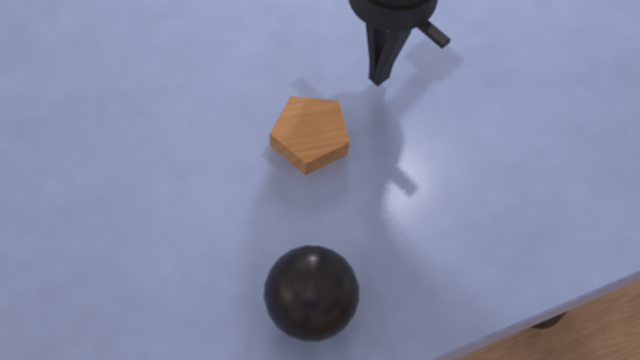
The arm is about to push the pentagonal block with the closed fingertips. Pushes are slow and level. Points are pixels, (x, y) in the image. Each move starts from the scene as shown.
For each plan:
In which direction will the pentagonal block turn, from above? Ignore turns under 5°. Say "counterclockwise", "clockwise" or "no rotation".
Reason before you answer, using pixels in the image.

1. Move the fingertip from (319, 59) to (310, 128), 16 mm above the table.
Center of mass: (310, 133)
The line of the push goes through the center of mass.
That leaves almost no lever to turn it.
Answer: no rotation

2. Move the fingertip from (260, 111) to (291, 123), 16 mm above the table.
Center of mass: (310, 133)
Looking along the push, its line passes 1 mm right of the center of mass.
That leaves almost no lever to turn it.
Answer: no rotation

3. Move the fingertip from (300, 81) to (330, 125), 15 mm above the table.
Center of mass: (310, 133)
Looking along the push, its line passes 18 mm left of the center of mass.
Pushing on the left turns it clockwise.
Answer: clockwise

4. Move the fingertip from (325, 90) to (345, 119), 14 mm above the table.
Center of mass: (310, 133)
Looking along the push, its line passes 32 mm left of the center of mass.
Pushing on the left turns it clockwise.
Answer: clockwise

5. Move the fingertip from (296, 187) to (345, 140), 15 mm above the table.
Center of mass: (310, 133)
Looking along the push, its line passes 28 mm right of the center of mass.
Pushing on the right turns it counterclockwise.
Answer: counterclockwise
